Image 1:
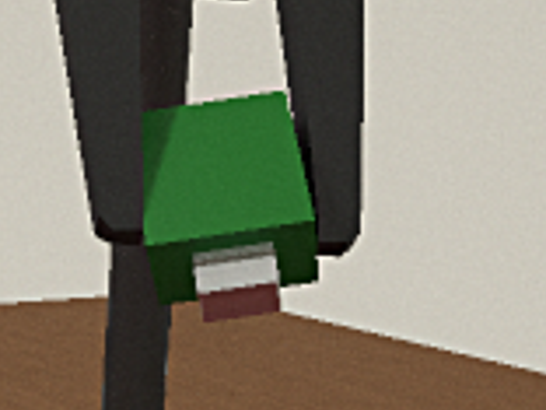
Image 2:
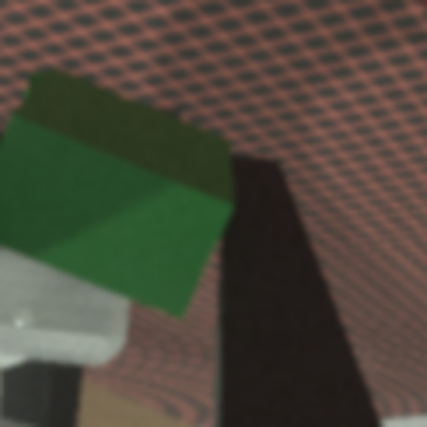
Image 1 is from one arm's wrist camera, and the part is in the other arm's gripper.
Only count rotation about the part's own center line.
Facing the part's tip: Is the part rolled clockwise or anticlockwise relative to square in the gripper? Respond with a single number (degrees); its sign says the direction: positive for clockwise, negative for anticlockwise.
-18

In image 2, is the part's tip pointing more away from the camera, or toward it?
away

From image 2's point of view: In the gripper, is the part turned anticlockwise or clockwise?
clockwise

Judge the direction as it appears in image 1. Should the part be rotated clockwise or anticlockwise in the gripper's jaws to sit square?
clockwise
